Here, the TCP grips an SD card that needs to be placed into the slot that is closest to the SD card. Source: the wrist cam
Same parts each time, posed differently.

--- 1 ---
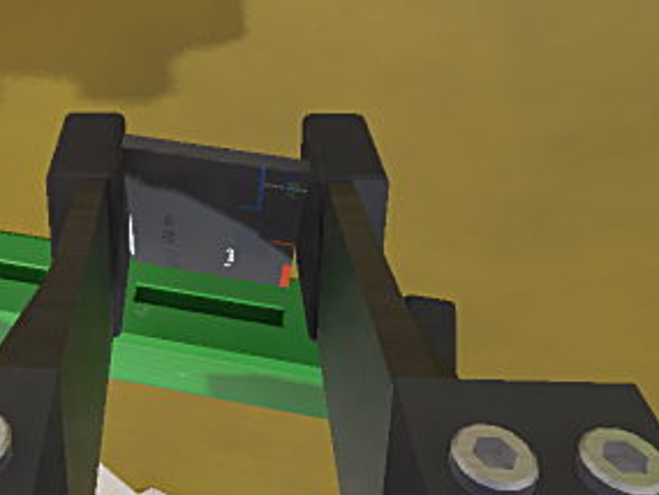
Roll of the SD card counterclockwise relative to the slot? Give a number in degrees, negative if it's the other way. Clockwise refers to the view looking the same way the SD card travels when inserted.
0

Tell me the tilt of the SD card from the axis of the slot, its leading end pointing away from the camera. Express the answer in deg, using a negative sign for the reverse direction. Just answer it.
0

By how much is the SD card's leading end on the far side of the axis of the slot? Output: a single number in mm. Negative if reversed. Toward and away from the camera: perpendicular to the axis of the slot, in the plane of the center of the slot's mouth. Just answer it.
0

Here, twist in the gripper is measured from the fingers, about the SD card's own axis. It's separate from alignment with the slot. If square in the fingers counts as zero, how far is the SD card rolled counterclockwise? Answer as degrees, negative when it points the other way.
-9

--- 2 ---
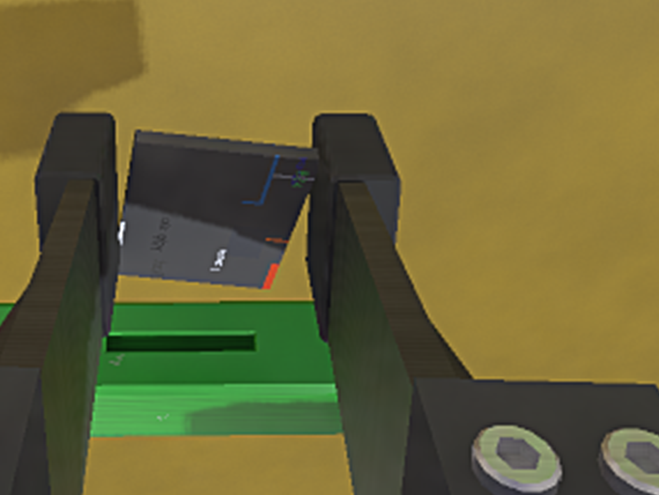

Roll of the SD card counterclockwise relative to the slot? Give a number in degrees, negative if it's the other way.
-4

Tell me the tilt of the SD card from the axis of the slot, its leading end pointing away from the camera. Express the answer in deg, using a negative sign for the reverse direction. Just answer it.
-3

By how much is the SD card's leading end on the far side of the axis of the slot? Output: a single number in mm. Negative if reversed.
+2

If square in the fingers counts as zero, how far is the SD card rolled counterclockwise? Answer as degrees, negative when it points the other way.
0

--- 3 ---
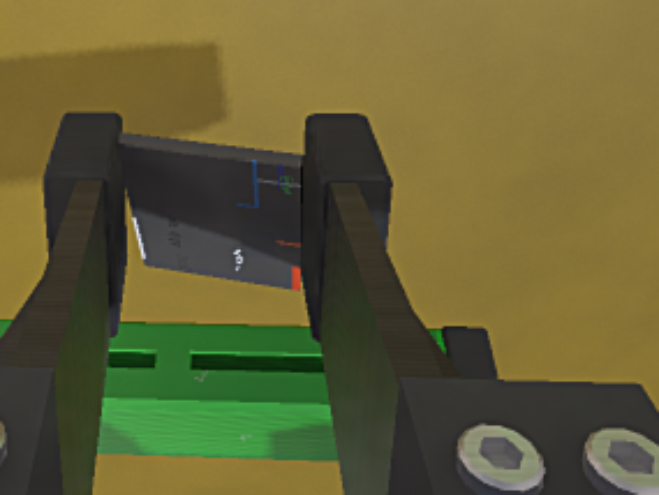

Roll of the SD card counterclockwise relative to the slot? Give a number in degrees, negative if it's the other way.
-11

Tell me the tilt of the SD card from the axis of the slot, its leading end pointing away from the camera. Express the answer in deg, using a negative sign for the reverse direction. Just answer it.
+5

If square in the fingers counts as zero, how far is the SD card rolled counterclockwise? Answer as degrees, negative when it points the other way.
-11

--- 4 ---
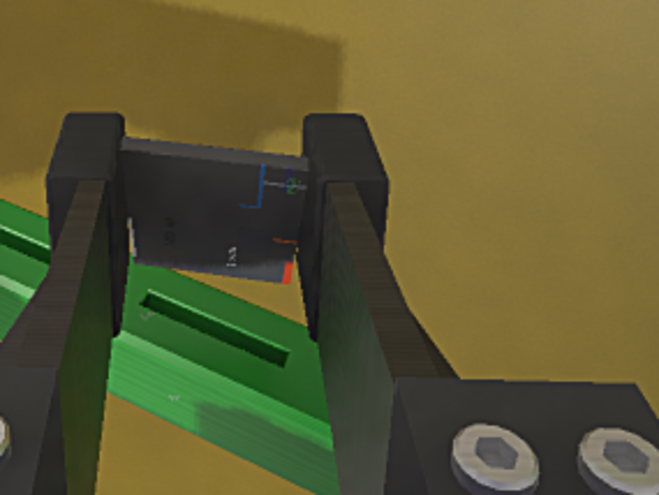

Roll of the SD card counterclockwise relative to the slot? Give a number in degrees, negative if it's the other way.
+17

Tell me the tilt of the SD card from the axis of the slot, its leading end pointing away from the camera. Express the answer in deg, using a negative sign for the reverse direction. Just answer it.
+11

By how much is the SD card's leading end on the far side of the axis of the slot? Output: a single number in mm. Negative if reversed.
+2

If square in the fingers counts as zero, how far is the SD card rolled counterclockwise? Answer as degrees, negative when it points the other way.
-7

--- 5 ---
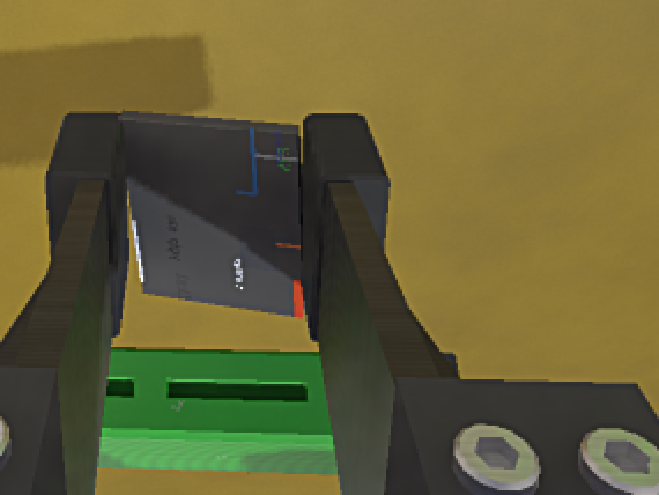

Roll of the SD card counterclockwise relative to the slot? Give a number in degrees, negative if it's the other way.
-13

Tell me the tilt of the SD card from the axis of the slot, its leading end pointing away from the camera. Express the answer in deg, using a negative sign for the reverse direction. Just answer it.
-19

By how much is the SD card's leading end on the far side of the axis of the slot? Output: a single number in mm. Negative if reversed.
-1

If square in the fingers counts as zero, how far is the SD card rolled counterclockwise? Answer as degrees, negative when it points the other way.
-14
